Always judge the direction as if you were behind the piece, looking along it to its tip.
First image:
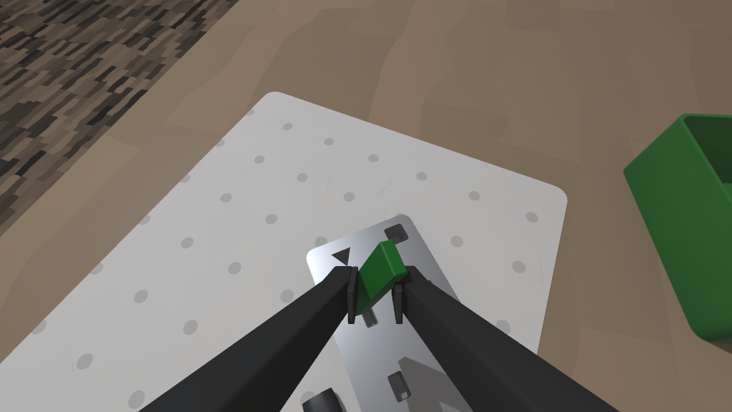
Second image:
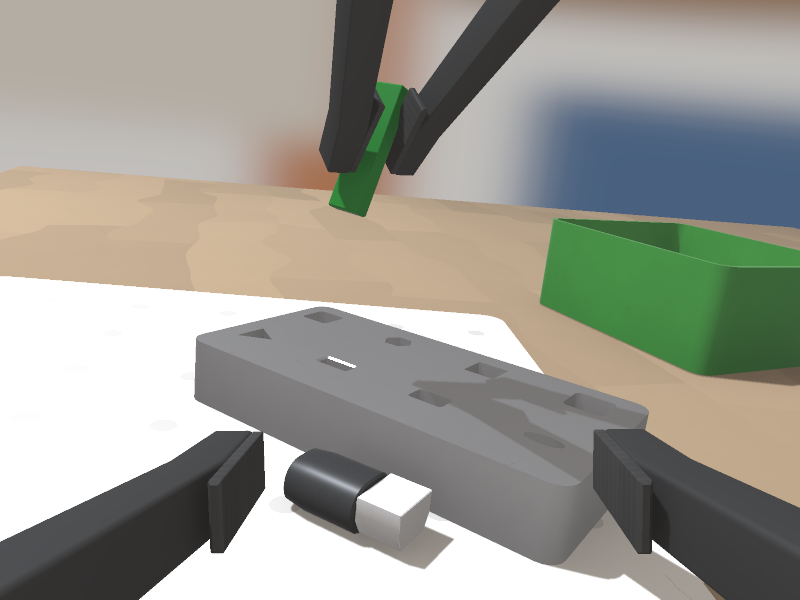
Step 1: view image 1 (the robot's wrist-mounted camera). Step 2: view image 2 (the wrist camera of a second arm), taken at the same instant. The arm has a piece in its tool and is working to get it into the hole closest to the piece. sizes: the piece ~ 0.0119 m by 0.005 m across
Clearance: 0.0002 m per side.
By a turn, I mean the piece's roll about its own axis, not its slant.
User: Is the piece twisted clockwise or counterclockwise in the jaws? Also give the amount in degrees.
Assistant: Counterclockwise, 22°
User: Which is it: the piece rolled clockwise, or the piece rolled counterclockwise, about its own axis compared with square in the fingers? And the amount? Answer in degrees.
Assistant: Counterclockwise, 22°
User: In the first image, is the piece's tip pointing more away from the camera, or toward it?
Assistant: Away
